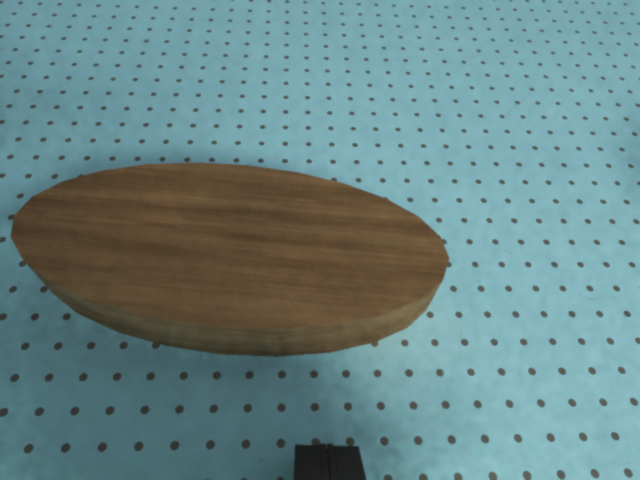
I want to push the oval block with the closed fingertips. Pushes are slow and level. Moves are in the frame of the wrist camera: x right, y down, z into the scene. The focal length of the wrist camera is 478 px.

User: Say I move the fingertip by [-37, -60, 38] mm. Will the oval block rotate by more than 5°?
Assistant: No
